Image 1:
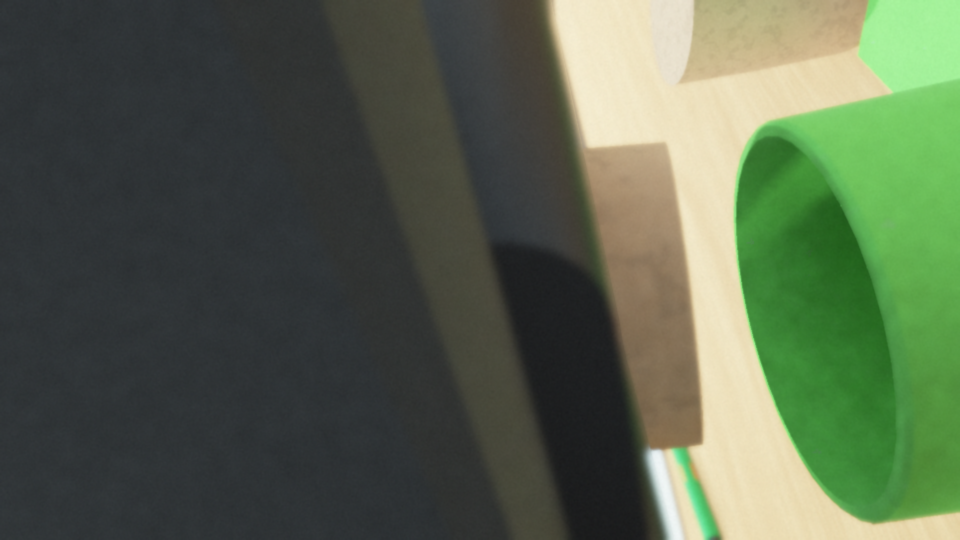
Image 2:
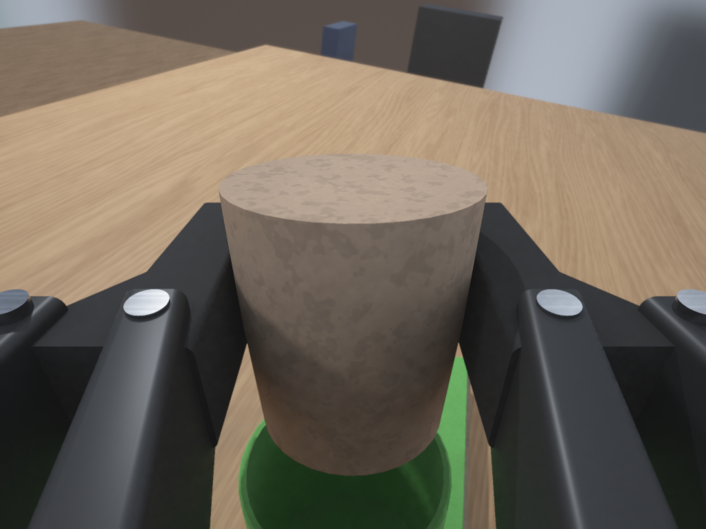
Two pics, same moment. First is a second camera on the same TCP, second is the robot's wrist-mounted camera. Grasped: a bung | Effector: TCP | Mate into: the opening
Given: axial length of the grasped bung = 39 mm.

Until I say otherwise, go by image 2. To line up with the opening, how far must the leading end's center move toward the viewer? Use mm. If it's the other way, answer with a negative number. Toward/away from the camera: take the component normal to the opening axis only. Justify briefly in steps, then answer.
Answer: Image 2: leading end at (352, 402), opening at (345, 461)
Image 1: leading end at (681, 291), opening at (796, 316)
Let g be the gap along the axis, d the offset away from image 2's camera, and s the offset to the right in image 2
s ≈ 1.4 mm
In image 2 it looks 9.3 mm out along the axis: 0.55 g + 0.83 d - 0.01 s = 9.3
In image 1 it looks 9.6 mm out along the axis: 0.95 g + 0.23 d - 0.2 s = 9.6
Solving: g = 9.2 mm, d = 5.2 mm
Answer: 5.2

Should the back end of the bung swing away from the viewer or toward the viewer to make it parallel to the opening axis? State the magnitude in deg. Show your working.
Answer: If it were straight, the bung would be seen about 40° from end-on
It's seen about 48° from end-on
Its back end leans 48 - 40 = 8° away from the viewer, so its leading end points toward the viewer
Answer: Toward, 8°

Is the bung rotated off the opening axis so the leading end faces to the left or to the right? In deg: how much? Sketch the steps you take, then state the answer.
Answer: Leading end at (352, 402)
30 mm back along its center line: (353, 239)
If it were straight, that would be at (352, 253)
The difference has a component of 0.7 px to the right
At about 7.16 px/mm, that's 0.7 / 7.16 = 0.1 mm
Its back end leans asin(0.1 / 30) = 0° that way
Answer: 0°
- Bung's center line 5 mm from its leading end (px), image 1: (630, 296)
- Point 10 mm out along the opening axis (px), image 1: (686, 335)
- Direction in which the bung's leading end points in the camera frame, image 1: [0.96, -0.11, -0.25]
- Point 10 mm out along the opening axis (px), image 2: (344, 424)
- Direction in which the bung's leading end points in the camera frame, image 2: [0.00, 0.91, 0.42]
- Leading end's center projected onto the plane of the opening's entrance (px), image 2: (352, 435)
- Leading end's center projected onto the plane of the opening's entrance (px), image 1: (774, 273)

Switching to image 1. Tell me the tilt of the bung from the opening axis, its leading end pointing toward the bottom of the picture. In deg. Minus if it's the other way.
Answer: 5

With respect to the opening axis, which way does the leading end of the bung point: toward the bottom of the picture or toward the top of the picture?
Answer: Down

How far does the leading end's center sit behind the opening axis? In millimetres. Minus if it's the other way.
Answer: 3.2

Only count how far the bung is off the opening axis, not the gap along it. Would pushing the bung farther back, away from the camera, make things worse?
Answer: Yes
